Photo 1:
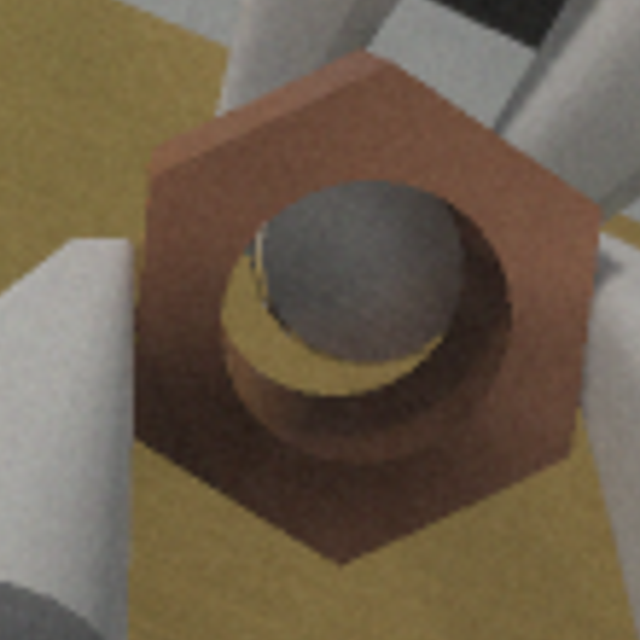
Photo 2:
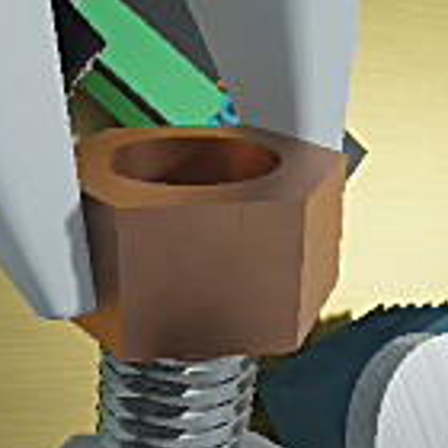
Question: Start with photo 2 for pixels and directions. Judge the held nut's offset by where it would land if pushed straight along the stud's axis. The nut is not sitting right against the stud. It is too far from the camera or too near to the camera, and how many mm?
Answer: Too far from the camera, by 3.0 mm.
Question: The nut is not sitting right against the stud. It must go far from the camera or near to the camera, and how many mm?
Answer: Near to the camera, by 3.0 mm.
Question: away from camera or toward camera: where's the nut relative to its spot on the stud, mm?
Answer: away from camera, 3.0 mm
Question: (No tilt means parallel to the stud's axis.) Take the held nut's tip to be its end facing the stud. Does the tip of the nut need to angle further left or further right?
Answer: Further left
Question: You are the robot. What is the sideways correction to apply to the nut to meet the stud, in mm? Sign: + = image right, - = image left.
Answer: -1.0 mm
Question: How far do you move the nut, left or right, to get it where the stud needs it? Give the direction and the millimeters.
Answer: 1.0 mm left
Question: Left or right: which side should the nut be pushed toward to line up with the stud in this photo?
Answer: left
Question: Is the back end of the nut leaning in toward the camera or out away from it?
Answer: away
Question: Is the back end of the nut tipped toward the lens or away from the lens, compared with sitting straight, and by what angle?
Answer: Away from the lens, 2°
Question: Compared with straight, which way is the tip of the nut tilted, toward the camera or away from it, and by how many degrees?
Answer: Toward the camera, 2°
